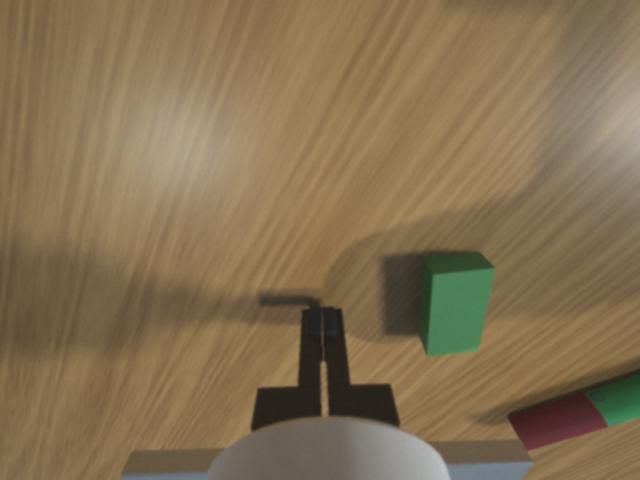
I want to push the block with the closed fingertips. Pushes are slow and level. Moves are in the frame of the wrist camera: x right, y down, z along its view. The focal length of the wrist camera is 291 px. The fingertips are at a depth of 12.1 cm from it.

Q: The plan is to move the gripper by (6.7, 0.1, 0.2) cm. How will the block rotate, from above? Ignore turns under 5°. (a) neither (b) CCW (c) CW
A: b

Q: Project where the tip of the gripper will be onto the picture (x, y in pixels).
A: (480, 322)

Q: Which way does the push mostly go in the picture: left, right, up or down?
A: right

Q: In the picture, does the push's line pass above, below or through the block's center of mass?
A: Below it

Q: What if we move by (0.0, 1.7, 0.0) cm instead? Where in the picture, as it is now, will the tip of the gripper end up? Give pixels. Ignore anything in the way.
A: (322, 360)

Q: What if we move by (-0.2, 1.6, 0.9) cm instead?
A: (318, 350)
